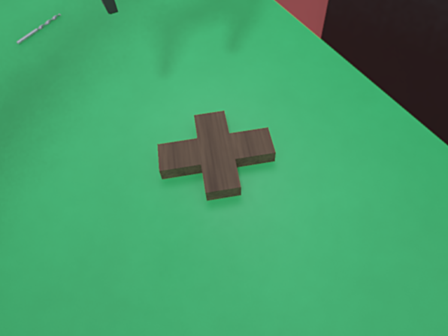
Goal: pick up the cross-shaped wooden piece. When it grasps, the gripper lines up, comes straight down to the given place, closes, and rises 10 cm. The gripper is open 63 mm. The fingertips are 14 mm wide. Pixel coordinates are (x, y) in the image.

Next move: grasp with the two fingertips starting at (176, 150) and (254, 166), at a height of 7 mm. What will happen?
A finger hits the cross-shaped wooden piece on the way in.
